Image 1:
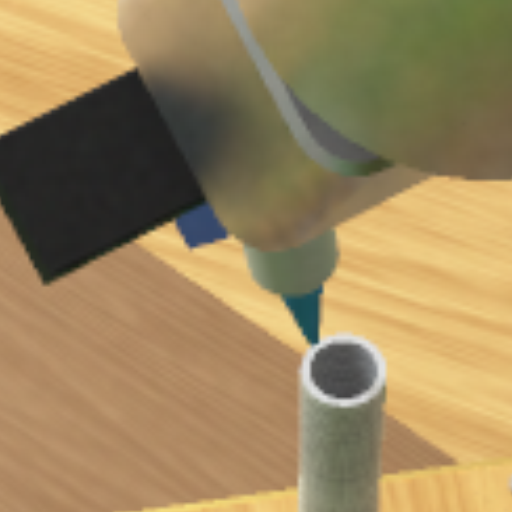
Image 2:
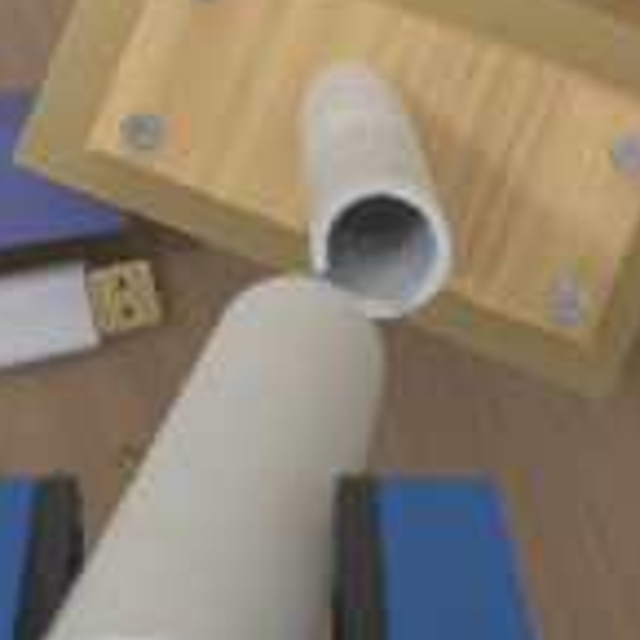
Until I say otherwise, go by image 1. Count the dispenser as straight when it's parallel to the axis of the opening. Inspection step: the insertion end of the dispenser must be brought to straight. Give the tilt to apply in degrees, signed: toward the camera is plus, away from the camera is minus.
3°
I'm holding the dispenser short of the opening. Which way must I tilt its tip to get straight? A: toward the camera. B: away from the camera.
A
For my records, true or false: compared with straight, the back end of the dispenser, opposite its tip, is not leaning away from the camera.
True
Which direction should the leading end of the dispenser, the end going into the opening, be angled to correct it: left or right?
left
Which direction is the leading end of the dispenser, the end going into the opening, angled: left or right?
right
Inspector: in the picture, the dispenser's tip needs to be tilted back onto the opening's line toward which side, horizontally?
Left
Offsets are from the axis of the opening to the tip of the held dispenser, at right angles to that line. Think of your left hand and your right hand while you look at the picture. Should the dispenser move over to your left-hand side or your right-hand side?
It should move over to the right-hand side.
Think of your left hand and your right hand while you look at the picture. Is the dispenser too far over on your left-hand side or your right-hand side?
It's too far over on the left-hand side.
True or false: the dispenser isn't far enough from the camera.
True
